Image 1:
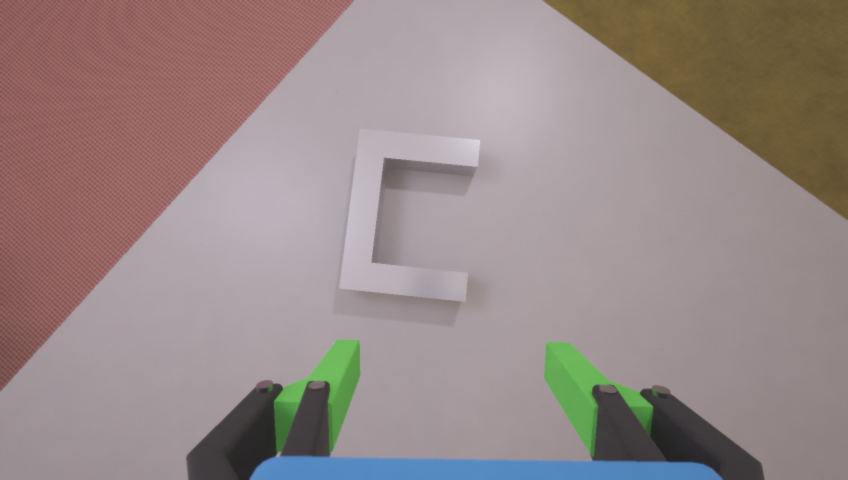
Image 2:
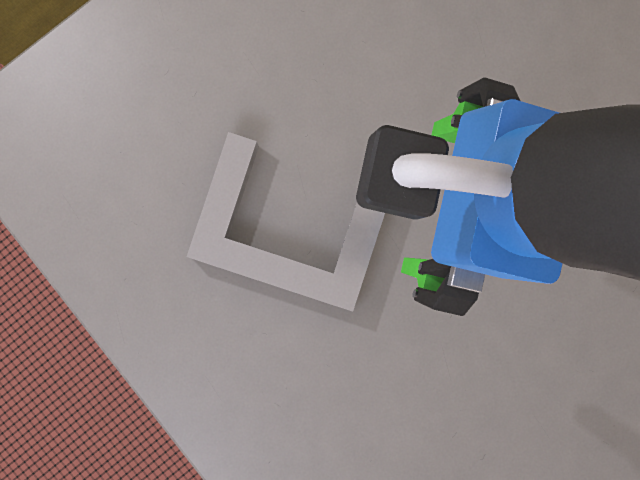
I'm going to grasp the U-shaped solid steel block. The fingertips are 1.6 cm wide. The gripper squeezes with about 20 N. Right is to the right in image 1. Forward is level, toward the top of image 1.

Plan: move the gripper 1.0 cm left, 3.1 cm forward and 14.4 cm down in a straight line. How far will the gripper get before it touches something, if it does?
About 13.3 cm
